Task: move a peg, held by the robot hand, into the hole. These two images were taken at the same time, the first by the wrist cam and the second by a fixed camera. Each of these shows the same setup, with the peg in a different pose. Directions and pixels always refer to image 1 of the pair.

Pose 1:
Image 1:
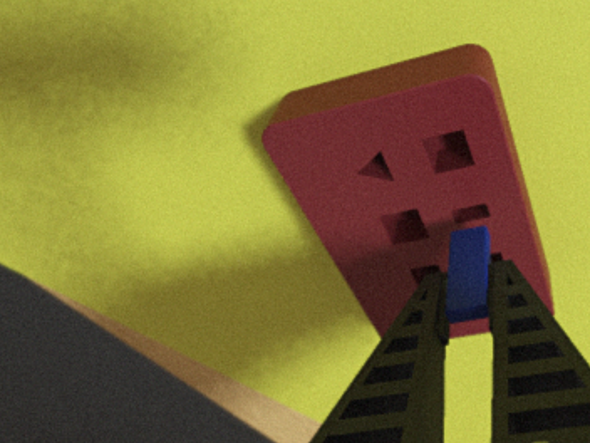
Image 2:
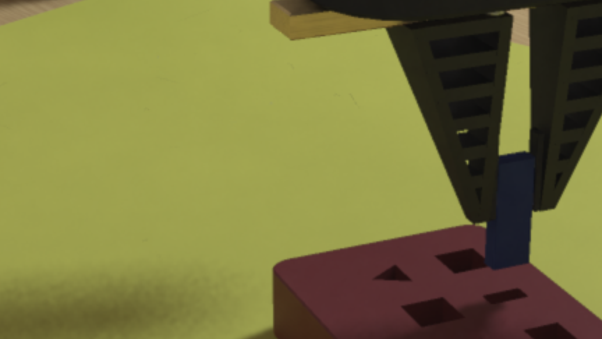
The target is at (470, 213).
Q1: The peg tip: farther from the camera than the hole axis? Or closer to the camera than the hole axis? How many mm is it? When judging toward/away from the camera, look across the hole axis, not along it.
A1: 0.0 mm
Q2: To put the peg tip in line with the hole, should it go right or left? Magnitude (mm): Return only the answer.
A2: 0.0 mm

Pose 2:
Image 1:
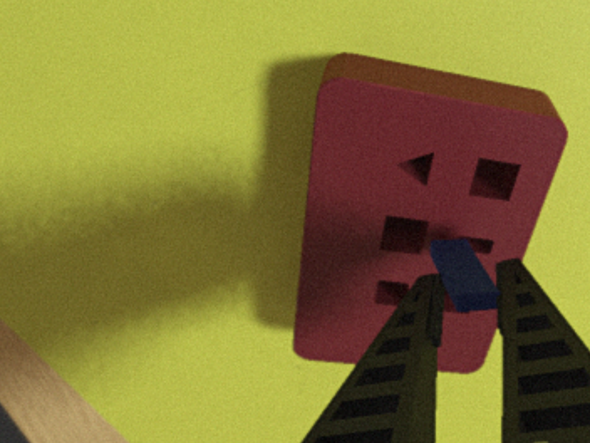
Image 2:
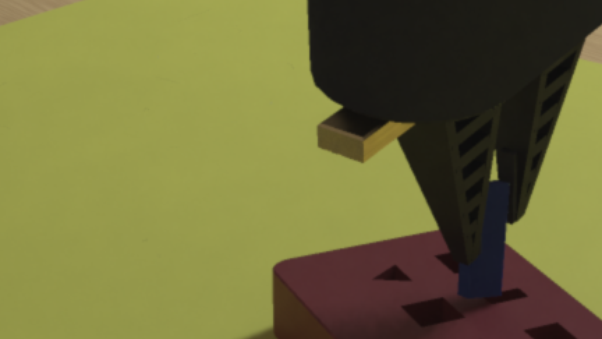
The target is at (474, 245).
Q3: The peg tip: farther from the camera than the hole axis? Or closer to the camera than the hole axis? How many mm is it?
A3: Closer, 2.2 mm
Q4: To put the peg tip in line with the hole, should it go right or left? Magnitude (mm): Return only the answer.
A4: Right, 7.4 mm

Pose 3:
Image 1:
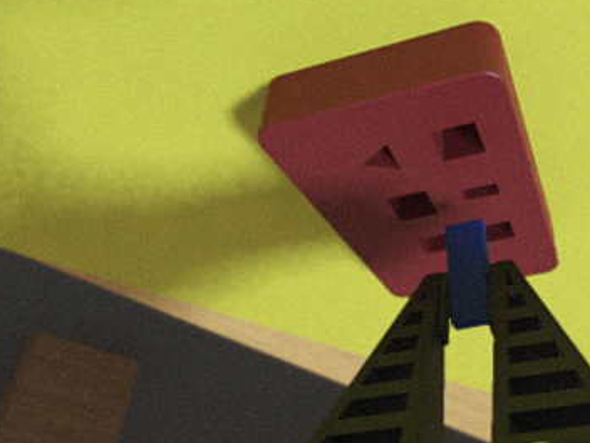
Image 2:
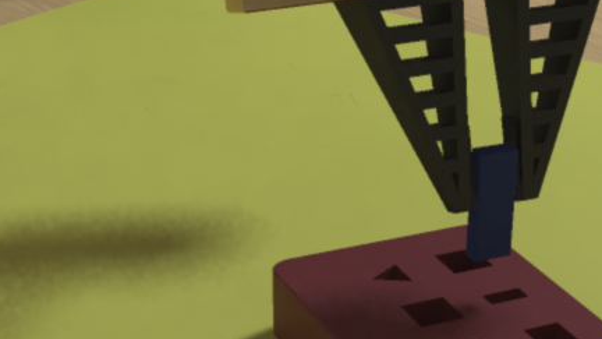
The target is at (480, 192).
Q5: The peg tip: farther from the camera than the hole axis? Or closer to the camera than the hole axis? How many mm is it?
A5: Closer, 0.4 mm
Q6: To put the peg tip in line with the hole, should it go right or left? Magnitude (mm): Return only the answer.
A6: Right, 4.8 mm

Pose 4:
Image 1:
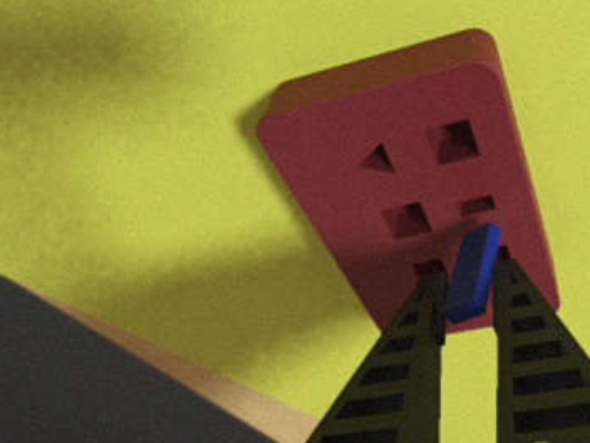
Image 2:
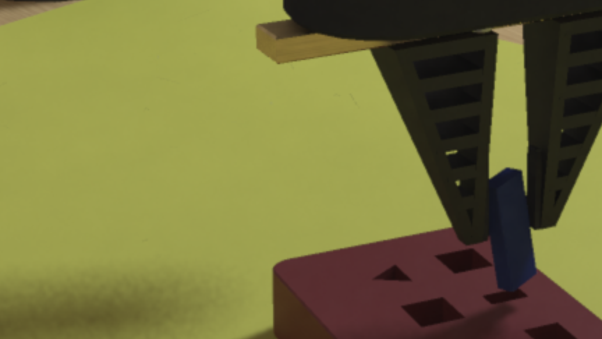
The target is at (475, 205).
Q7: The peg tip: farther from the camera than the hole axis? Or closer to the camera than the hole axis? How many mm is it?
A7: Farther, 4.6 mm
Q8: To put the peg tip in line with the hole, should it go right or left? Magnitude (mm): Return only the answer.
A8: Left, 1.4 mm

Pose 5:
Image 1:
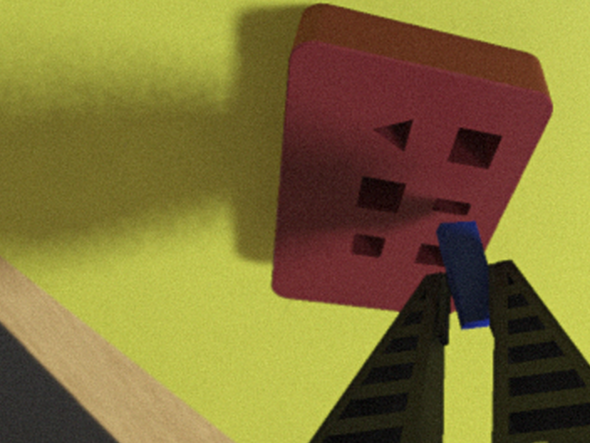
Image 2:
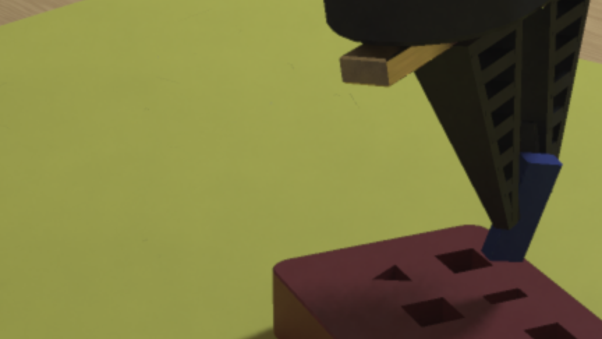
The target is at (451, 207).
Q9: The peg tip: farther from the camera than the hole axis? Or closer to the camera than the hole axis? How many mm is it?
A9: Closer, 2.4 mm
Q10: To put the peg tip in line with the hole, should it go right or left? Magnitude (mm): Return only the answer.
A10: Left, 0.8 mm

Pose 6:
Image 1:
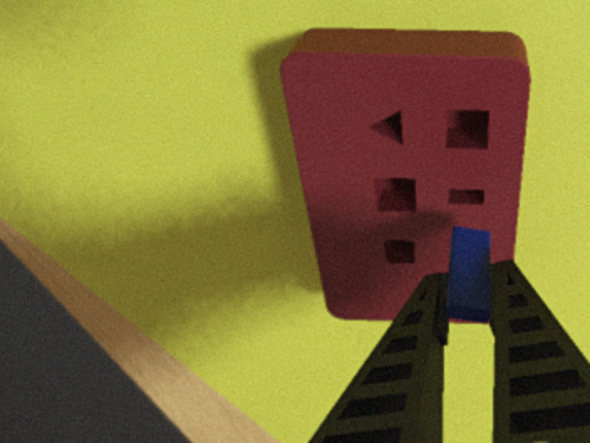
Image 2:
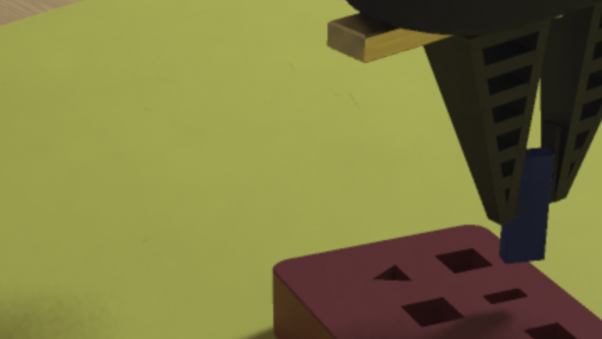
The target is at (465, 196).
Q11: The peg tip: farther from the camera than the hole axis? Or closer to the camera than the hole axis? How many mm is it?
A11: Farther, 4.2 mm
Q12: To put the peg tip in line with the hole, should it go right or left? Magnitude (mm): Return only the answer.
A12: Left, 1.6 mm
